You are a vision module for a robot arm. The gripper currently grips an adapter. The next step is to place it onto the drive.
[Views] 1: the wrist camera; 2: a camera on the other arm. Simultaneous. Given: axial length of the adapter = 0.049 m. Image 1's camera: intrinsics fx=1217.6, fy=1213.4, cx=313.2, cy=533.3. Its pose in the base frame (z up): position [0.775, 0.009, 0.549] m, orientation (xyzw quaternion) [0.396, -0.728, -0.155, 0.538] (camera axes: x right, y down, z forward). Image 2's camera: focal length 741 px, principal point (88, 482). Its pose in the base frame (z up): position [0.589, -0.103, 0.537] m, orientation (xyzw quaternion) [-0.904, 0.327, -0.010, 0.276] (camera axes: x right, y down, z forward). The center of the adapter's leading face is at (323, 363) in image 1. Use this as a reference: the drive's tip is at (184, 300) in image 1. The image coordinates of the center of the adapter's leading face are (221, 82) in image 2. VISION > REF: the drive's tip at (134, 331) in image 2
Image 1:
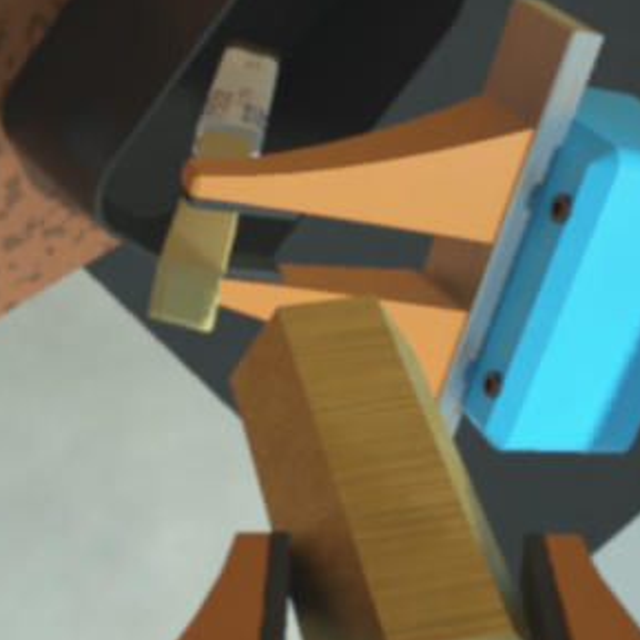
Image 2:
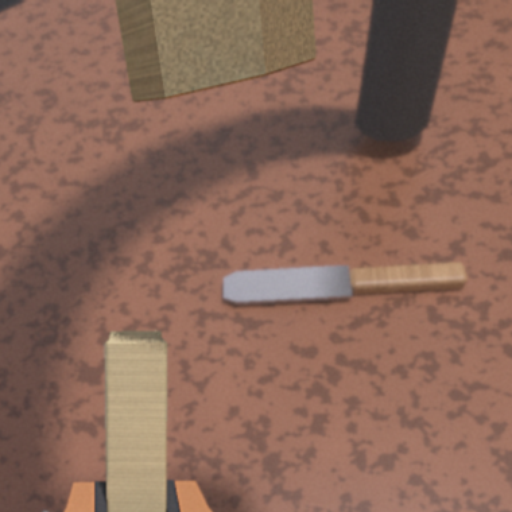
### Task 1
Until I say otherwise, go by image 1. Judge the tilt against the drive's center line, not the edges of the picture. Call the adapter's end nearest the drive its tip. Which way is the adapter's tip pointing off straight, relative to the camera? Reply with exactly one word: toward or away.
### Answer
toward

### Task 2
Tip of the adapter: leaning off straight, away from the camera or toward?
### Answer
Toward

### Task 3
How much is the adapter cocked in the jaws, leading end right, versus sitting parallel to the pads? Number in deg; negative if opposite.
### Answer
-14

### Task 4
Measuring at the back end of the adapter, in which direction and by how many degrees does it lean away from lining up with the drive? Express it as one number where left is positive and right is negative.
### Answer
-17°

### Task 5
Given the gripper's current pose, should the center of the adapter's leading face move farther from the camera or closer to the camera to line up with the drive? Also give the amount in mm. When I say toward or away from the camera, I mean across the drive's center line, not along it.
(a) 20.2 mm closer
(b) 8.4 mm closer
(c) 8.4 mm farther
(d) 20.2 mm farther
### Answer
c

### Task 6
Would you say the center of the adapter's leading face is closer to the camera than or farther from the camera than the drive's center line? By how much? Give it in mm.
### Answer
closer, 8.4 mm

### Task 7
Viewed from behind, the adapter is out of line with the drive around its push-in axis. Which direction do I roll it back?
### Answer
Clockwise

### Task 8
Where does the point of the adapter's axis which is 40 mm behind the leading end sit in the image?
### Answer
(413, 624)

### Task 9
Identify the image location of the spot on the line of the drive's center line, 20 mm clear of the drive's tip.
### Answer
(166, 360)

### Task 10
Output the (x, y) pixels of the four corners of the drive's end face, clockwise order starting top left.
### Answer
(162, 269), (216, 282), (204, 330), (152, 317)

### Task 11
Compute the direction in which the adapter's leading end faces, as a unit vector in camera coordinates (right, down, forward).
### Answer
[-0.22, -0.75, 0.63]

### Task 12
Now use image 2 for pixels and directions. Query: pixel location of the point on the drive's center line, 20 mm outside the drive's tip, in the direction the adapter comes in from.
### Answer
(134, 198)

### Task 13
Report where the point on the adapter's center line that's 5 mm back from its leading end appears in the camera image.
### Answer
(215, 37)

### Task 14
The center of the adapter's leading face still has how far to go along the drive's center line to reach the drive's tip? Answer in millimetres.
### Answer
30.4 mm

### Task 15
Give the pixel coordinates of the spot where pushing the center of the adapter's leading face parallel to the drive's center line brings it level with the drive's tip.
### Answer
(216, 328)

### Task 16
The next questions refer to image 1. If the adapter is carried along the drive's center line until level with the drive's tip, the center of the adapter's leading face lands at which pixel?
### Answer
(326, 270)

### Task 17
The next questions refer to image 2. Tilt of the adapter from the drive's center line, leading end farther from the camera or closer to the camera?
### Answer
farther

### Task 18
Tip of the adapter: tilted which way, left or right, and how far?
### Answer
10° to the right

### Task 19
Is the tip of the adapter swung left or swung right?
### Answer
It's swung right.
